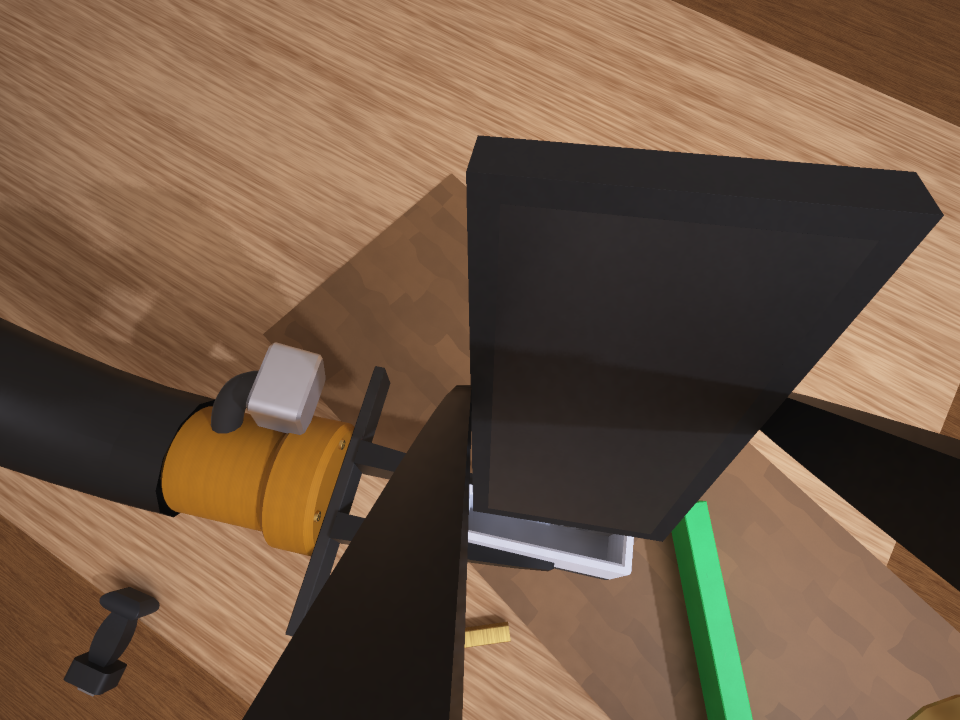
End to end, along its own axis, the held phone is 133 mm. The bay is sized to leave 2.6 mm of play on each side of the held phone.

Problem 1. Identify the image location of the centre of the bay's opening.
(544, 527)
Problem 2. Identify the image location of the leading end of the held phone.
(566, 511)
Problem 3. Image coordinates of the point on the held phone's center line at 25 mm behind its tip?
(577, 481)
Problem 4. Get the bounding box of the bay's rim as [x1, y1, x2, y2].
[462, 493, 625, 564]
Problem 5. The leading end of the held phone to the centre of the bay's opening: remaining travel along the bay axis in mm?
Hard to tell from nearly end-on: about 33 to 58 mm. A look from the side would settle it.
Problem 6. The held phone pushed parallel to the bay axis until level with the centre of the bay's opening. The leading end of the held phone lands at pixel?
(547, 531)
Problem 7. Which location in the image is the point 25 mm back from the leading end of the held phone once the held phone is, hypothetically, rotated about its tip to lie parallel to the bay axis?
(580, 497)
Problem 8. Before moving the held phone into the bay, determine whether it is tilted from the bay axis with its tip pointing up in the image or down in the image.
down
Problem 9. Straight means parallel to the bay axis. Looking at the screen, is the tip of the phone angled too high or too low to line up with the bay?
Too low
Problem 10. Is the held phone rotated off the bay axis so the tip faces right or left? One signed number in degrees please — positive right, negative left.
0.6
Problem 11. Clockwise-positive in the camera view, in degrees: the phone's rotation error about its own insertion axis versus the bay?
-2.5°
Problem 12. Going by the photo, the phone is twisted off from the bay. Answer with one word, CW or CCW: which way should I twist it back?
CW
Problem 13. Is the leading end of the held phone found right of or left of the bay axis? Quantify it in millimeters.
1.5 mm right
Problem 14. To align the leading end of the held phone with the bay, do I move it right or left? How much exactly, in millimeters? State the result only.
1.5 mm left
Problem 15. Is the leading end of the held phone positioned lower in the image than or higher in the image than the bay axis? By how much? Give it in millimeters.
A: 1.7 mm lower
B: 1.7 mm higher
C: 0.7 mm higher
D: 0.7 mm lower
A
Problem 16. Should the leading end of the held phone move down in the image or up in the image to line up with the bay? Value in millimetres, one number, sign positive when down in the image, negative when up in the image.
-1.7
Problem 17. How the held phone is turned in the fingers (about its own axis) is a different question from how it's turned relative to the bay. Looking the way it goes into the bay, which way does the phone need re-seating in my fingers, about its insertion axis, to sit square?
Counterclockwise
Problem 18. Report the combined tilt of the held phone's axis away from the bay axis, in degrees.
11.7
